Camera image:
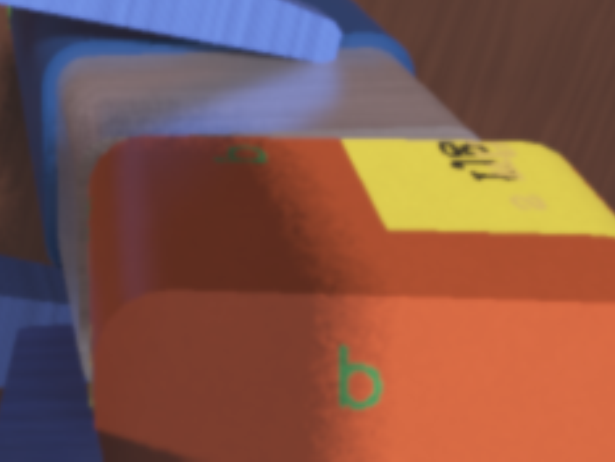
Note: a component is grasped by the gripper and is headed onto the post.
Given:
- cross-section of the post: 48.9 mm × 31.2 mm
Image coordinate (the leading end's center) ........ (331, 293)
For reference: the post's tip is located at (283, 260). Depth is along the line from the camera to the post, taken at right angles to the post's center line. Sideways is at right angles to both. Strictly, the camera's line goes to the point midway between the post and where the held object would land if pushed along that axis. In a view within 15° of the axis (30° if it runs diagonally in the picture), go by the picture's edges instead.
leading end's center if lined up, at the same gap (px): (309, 307)
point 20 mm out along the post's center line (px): (343, 372)
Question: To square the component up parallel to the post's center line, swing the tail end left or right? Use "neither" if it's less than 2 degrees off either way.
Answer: right
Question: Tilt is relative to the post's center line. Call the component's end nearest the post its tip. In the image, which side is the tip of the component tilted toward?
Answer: Right
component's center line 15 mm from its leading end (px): (367, 387)
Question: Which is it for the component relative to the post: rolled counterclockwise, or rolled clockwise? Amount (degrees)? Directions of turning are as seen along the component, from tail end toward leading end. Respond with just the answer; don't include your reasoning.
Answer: 0 degrees
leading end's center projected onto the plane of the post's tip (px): (304, 247)
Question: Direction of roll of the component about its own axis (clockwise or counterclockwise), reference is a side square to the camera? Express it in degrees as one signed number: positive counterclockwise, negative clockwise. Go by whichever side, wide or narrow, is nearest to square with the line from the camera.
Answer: -20
